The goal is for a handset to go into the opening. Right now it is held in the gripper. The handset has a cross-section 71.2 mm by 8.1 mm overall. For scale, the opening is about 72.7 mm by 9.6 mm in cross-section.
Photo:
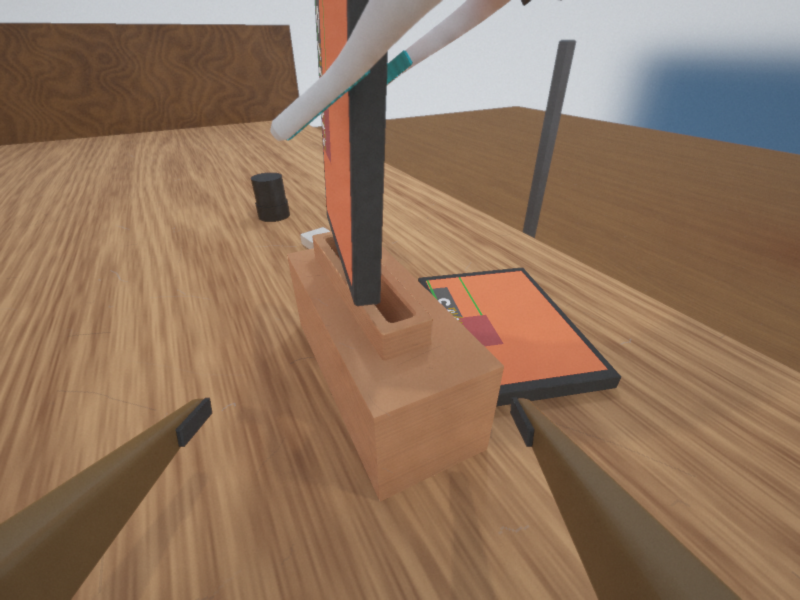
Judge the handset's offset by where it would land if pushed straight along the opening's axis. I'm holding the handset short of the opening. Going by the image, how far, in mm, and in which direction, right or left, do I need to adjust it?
4.5 mm, right
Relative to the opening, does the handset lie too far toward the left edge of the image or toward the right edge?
It lies too far toward the left edge.
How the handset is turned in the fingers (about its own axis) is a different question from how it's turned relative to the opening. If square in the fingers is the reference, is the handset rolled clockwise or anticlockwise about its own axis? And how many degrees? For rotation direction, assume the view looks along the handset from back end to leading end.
anticlockwise, 28°
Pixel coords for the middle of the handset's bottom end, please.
[348, 252]
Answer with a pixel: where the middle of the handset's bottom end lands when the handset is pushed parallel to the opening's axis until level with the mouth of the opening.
[350, 275]
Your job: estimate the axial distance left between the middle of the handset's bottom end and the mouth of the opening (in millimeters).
10.4 mm
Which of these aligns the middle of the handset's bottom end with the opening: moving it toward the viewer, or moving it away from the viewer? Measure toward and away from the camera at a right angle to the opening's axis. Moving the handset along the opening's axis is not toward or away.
away
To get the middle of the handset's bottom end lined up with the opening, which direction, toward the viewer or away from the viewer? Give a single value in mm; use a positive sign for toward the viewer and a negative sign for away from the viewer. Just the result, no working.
-4.6
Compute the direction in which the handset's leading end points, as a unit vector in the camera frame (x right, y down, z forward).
[-0.05, 0.83, 0.56]
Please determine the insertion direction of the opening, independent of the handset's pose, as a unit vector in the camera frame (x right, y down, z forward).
[0.01, 0.82, 0.57]
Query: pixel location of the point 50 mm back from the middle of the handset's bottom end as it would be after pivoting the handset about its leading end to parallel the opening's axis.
[334, 101]
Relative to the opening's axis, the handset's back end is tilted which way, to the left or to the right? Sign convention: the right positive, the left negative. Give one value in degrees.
4
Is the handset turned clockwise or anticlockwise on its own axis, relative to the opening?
clockwise
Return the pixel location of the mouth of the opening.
[361, 269]
